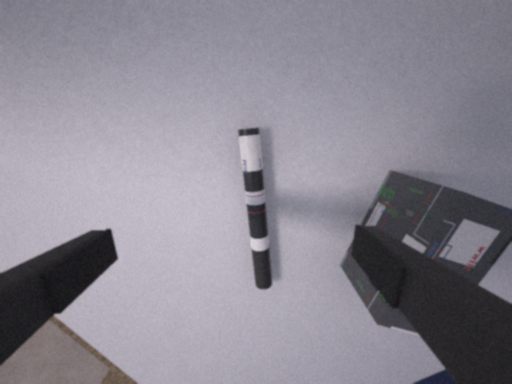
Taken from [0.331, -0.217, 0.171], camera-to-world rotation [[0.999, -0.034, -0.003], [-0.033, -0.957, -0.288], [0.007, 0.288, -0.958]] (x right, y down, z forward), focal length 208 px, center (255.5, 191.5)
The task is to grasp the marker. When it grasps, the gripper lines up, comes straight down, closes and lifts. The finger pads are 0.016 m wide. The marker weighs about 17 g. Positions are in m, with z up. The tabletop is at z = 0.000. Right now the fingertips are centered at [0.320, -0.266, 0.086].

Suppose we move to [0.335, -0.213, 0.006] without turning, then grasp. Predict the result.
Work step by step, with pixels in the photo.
Open fingertips: [186, 124] and [331, 122]
Their height above the table: 0.006 m
Way in: clear.
The fingers overlap it by 0.010 m from their tips.
Width at the pads: 0.015 m
Once gripped, the pads press on it head-on.
Weight: about 17 g
Center of mass: [257, 215], 0.069 m horizontally from the middle of where it's gripped
The pads can hold that.
Answer: It's held firmly, and lifts cleanly.
